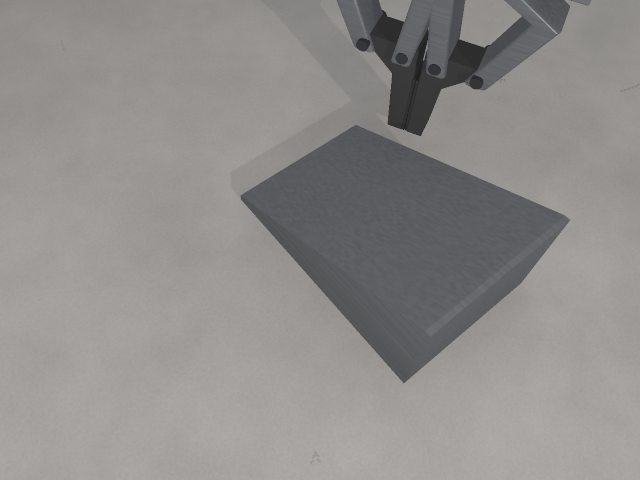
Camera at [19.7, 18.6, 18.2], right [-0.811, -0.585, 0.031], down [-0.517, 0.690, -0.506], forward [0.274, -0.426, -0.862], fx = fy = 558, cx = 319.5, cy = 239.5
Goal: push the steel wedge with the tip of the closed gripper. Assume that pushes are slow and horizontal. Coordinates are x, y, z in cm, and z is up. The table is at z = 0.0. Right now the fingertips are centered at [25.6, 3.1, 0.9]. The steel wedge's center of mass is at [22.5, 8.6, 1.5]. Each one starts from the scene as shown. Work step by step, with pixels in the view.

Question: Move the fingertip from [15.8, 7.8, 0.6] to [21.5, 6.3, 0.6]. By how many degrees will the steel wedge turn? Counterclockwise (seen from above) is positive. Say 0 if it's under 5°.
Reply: Center of mass: [407, 244]
Path: [586, 346] to [458, 227]
Looking along the push, its line passes 2.5 cm right of the center of mass.
Pushing on the right turns it counterclockwise.
Answer: 41

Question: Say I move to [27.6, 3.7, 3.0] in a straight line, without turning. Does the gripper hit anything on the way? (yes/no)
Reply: Path of the gripper's tip: [408, 120] to [367, 69]
Height above the table: 0.9 cm to 3.0 cm
Nothing is in the way.
Answer: no

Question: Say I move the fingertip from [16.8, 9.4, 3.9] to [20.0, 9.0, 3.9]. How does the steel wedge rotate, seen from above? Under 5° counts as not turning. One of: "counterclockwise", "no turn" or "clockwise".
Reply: Center of mass: [407, 244]
Path: [582, 327] to [486, 255]
The line of the push goes through the center of mass.
That leaves almost no lever to turn it.
Answer: no turn
